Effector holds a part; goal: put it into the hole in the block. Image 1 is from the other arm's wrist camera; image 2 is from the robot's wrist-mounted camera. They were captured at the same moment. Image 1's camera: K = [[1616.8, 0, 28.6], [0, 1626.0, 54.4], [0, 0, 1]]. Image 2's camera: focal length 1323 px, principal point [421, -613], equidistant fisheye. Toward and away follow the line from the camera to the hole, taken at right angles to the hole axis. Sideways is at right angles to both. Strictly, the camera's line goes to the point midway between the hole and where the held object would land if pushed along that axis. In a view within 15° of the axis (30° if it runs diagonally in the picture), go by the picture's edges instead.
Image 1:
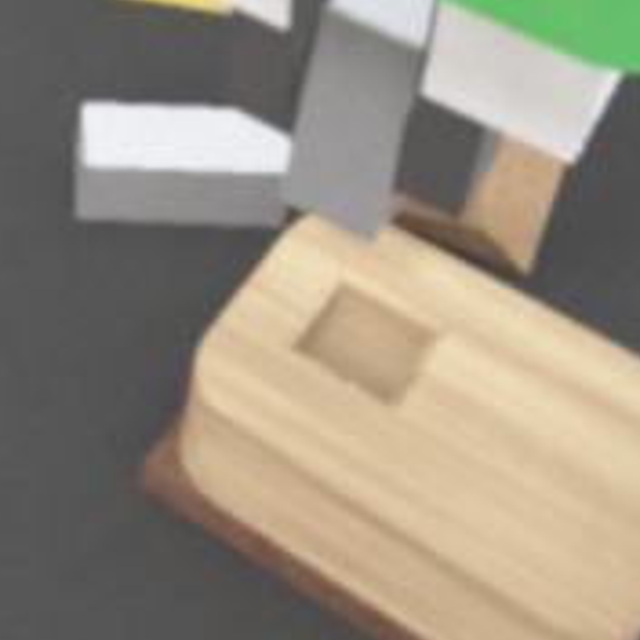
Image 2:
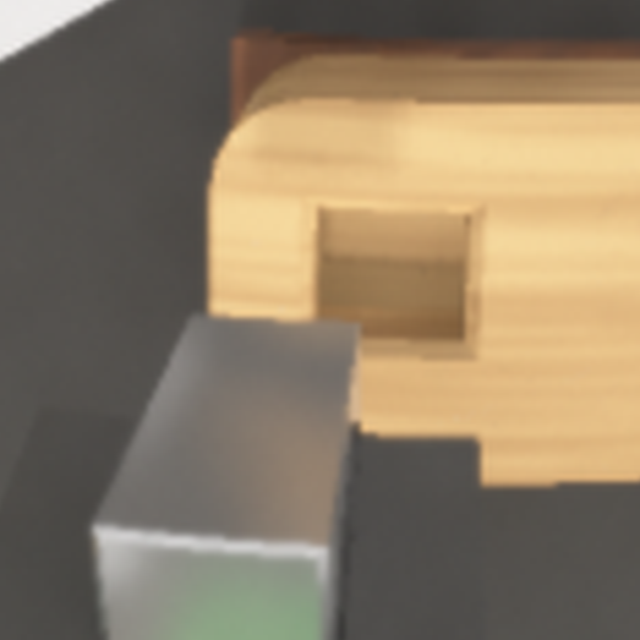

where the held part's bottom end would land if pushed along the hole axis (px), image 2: [306, 278]
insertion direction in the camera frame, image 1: [-0.05, 0.71, 0.71]
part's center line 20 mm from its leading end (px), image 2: [250, 489]
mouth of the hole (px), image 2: [390, 281]
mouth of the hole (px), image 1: [367, 332]
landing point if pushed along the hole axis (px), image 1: [315, 304]
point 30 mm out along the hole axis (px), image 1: [406, 211]

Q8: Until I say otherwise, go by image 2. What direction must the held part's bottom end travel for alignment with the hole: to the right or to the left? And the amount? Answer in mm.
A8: 9.2 mm right

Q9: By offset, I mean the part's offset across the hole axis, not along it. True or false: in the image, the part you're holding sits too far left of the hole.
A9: True
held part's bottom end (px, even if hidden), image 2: [278, 385]
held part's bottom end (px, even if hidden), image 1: [347, 191]
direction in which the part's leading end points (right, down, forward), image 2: [0.01, 0.27, 0.96]
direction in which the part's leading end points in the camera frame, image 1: [-0.05, 0.71, 0.71]
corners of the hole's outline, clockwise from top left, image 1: [344, 272], [439, 324], [390, 397], [294, 341]
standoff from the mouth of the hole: 28.0 mm
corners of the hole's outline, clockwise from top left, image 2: [315, 210], [469, 217], [463, 348], [311, 341]
